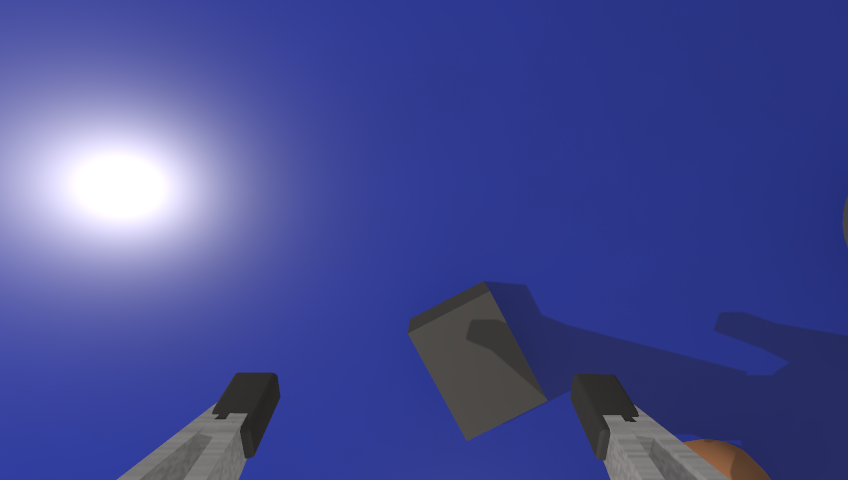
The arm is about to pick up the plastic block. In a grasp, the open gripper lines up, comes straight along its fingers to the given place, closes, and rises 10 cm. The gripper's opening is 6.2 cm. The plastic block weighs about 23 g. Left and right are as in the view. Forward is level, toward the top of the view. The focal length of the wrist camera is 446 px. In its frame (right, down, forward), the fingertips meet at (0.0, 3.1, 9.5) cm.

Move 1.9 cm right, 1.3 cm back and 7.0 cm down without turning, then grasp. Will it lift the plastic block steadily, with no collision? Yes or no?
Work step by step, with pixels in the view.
Open fingertips: (393, 340) and (560, 341)
Their height above the table: 0.8 cm
Way in: clear.
The fingers overlap it by 1.1 cm from their tips.
Width at the pads: 3.8 cm
Once gripped, the pads press on it about 20° from head-on.
Weight: about 23 g
Center of mass: (475, 358)
The pads can hold that.
Answer: Yes

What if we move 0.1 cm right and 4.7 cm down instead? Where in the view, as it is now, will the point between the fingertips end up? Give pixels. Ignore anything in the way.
(428, 322)

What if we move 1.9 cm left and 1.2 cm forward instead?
(333, 330)
